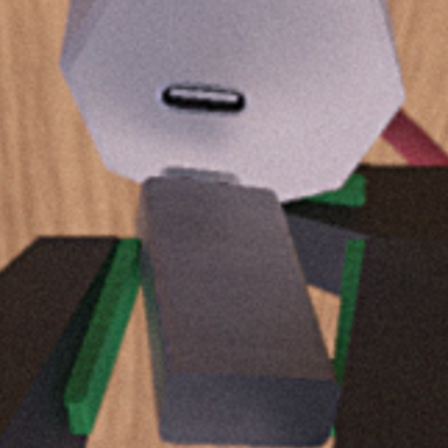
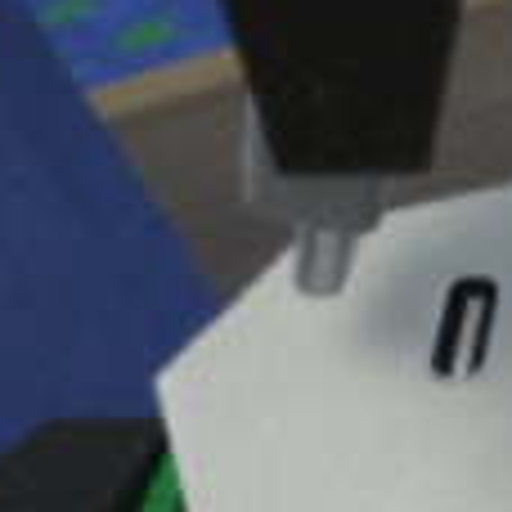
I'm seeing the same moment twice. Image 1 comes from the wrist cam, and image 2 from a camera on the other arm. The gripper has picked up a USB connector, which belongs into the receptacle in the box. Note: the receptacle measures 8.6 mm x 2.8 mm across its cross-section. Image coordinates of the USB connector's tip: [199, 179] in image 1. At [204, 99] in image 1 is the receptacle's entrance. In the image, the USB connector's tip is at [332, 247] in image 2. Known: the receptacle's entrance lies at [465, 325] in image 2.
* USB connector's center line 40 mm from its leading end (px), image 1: [248, 401]
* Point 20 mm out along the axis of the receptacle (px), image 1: [200, 226]
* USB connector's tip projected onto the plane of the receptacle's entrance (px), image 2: [348, 327]
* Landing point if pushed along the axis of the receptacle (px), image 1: [200, 148]
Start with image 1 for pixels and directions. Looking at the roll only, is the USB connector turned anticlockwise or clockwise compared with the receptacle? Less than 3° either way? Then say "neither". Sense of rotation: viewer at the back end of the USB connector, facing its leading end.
Clockwise
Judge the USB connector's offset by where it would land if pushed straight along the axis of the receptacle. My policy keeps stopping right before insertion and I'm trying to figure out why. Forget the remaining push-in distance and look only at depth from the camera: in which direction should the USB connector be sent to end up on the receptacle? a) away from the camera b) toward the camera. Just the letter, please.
b
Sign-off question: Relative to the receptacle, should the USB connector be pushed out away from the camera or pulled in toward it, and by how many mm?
In toward the camera, 6.2 mm
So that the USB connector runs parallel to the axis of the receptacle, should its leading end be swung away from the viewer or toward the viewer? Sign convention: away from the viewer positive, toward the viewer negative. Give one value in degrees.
-13
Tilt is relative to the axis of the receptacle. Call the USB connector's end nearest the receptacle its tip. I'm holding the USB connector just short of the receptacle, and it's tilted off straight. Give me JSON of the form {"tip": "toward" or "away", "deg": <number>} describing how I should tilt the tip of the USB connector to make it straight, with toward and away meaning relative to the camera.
{"tip": "toward", "deg": 13}
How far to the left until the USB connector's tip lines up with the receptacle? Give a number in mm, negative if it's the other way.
-0.2
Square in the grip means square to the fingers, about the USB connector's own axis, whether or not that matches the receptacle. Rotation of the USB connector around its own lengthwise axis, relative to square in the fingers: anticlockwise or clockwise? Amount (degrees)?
Clockwise, 13°
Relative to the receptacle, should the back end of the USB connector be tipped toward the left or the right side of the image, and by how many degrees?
Toward the left side, 6 degrees
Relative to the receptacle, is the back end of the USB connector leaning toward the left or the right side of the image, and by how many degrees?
Toward the right side, 6 degrees
